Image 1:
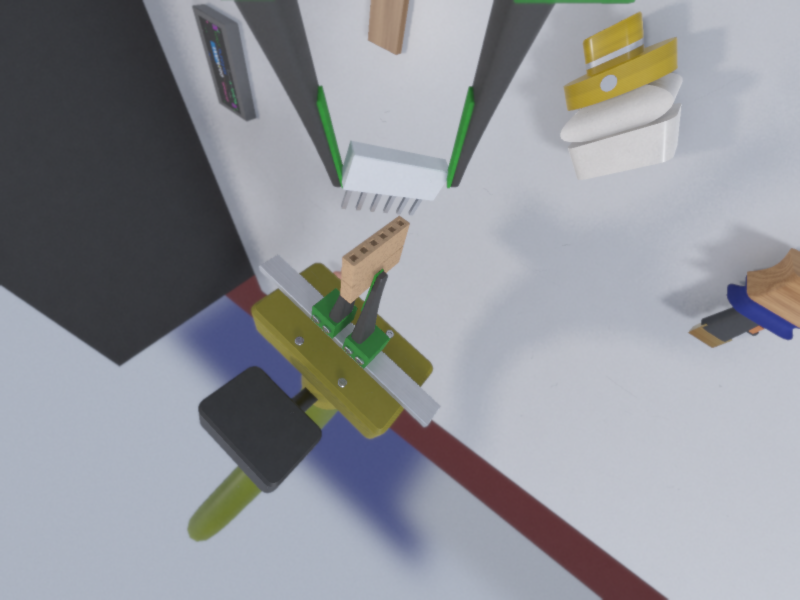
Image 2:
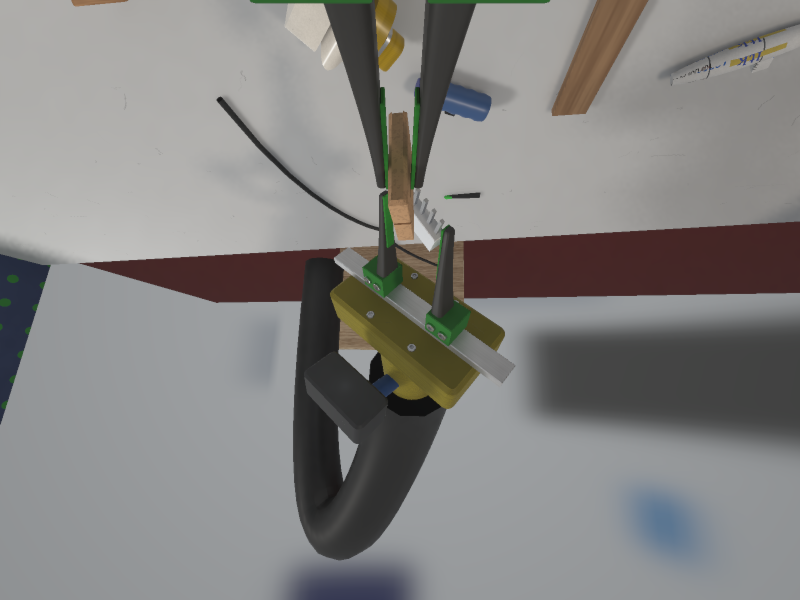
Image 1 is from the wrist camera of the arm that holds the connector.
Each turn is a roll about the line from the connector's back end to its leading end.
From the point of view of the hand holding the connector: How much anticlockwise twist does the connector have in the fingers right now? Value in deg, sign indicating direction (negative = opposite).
13.2

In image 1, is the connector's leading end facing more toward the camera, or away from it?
away

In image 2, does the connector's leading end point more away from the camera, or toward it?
toward
